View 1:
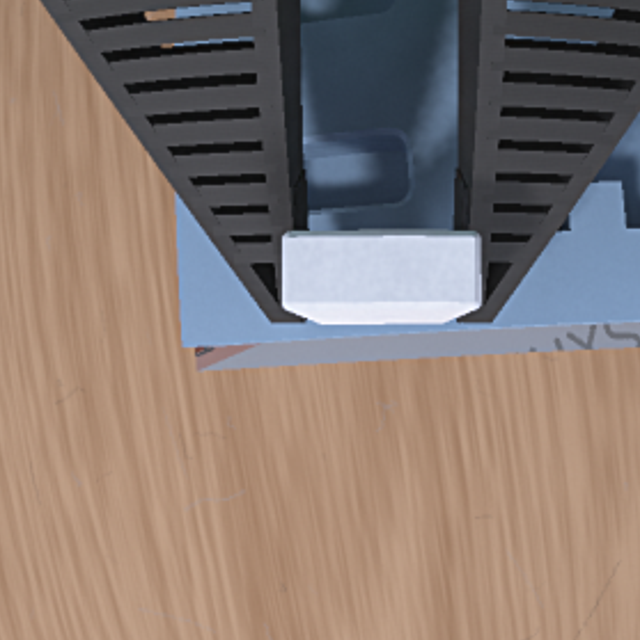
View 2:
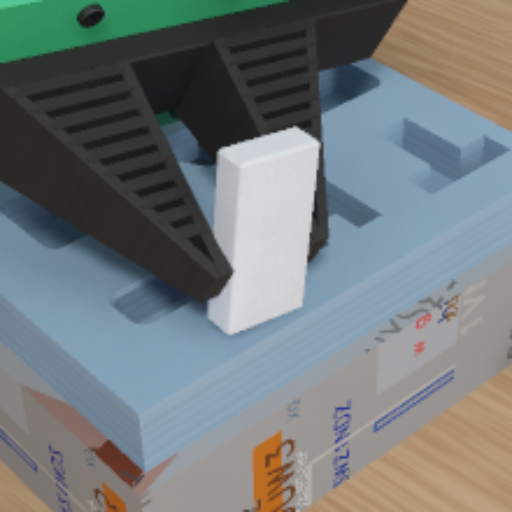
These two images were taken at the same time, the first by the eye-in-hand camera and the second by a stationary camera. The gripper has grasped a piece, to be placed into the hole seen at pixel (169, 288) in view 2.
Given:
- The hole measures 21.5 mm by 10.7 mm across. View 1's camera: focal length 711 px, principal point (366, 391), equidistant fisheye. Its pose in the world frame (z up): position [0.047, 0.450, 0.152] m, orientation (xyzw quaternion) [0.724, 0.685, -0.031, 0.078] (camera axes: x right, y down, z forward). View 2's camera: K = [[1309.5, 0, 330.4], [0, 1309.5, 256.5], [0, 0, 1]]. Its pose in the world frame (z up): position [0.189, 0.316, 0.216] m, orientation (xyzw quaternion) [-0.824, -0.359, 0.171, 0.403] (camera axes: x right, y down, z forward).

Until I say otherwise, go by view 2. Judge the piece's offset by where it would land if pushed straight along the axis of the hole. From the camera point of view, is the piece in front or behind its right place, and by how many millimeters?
In front, 12.1 mm

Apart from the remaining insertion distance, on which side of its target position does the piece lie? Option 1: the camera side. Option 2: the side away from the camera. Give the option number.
1

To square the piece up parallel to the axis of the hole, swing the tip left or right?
Right

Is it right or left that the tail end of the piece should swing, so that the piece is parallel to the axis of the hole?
Left

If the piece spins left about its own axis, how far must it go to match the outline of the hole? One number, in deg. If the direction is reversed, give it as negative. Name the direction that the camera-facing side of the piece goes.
-3.1

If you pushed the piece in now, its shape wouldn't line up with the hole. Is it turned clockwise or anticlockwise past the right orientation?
It's turned clockwise past it.

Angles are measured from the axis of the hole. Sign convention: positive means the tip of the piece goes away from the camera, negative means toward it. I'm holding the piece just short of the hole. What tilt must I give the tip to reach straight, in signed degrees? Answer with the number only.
4.7

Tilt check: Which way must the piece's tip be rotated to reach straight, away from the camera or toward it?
The tip must be rotated 4.7° away from the camera.

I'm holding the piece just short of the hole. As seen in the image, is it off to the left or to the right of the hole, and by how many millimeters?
To the right, 16.5 mm
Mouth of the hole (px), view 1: (335, 172)
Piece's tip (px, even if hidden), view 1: (381, 298)
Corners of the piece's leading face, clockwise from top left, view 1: (322, 277), (440, 277), (441, 319), (322, 319)
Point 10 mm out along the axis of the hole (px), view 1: (320, 155)
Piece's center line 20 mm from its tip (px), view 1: (381, 285)
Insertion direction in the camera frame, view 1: [0.15, -0.07, 0.99]
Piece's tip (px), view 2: (255, 313)
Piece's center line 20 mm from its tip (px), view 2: (262, 225)
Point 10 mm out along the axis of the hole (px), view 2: (165, 248)
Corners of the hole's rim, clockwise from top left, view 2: (109, 298), (194, 253), (227, 277), (141, 325)
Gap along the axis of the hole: 2.2 mm
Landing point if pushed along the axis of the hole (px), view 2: (255, 322)
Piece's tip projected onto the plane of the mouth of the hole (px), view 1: (383, 299)

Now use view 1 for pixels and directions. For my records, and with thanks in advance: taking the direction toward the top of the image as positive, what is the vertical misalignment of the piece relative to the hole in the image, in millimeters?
-19.2 mm

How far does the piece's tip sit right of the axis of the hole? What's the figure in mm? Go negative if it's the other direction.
7.2

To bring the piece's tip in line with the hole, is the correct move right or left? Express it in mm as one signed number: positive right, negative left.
-7.2

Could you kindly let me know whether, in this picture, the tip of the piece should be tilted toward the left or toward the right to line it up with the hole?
The tip should be tilted toward the right.

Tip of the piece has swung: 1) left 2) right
1
